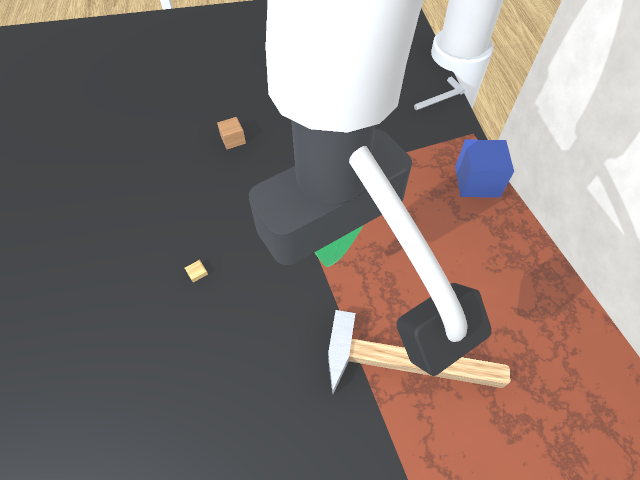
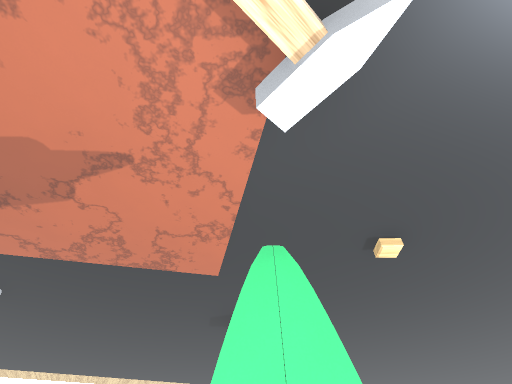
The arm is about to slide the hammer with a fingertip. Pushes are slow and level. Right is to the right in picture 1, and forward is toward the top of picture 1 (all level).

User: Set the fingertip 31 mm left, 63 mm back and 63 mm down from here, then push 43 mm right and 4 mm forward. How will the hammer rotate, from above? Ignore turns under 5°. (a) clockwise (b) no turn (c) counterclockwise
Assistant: b
